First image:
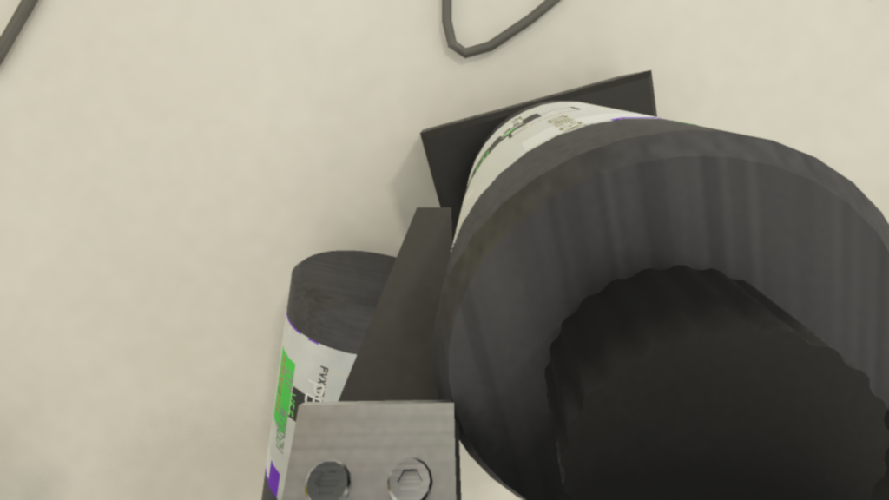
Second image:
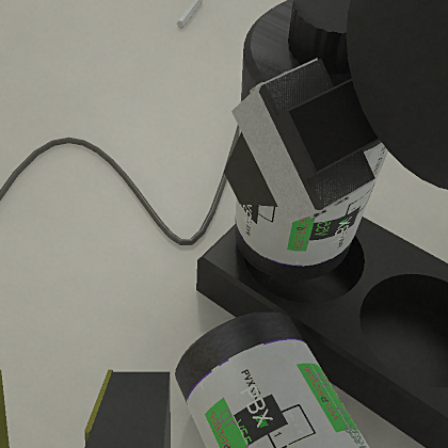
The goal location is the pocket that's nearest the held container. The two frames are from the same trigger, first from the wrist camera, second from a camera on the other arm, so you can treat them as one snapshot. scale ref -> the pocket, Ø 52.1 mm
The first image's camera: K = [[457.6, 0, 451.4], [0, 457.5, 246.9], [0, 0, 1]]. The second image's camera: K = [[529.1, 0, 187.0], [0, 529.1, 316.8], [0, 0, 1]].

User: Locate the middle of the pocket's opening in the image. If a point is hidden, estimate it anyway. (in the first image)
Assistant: [548, 214]

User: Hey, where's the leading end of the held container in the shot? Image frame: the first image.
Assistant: [554, 189]

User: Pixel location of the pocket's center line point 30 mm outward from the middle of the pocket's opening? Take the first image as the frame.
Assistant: [577, 241]

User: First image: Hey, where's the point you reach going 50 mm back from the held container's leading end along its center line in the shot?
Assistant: [587, 246]

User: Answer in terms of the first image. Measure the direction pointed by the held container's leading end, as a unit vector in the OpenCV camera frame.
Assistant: [0.08, -0.33, 0.94]

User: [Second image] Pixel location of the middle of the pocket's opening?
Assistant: [303, 252]

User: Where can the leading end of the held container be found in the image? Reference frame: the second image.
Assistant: [292, 233]

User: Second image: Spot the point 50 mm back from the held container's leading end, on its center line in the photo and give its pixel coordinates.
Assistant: [310, 149]

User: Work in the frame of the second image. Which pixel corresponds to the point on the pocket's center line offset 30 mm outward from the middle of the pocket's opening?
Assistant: [318, 203]

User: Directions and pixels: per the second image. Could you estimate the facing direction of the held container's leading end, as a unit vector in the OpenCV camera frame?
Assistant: [0.05, 0.44, 0.90]

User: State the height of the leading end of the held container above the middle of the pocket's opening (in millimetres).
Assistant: 4.5 mm

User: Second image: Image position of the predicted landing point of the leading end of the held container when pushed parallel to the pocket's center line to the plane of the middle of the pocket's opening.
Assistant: [290, 240]

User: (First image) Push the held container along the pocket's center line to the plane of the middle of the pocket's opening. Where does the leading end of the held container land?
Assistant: [550, 186]

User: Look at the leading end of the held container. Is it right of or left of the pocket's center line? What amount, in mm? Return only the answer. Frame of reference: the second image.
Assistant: Left, 6.9 mm

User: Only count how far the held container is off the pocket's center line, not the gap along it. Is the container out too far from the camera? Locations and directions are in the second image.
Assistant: Yes

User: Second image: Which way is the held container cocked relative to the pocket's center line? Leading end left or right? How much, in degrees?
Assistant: Right, 1 degree

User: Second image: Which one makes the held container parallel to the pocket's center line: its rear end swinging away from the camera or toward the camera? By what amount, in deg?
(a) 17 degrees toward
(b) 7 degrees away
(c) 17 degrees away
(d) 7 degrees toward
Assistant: b

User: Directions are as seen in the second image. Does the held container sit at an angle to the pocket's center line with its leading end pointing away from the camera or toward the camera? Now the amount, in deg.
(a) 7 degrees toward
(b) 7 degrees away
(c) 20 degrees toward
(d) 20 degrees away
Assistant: b

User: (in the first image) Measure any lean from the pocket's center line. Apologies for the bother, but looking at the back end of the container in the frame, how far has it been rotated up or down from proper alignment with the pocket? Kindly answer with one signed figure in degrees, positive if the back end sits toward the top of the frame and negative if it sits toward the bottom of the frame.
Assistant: -3°

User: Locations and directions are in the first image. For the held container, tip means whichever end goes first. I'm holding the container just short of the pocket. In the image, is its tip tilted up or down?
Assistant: Up
